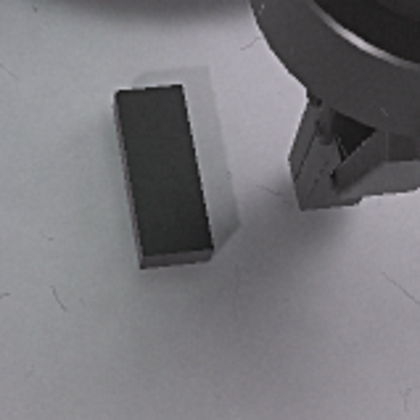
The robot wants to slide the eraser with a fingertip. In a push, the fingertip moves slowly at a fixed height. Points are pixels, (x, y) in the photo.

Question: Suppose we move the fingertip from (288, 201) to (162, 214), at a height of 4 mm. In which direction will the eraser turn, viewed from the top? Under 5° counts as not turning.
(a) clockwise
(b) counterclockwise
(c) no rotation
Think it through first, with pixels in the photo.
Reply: In the photo, it goes mostly left.
The center of mass is at (161, 174).
The push's line passes below the center of mass.
Pushing left, below the center of mass, turns it clockwise.
Answer: a
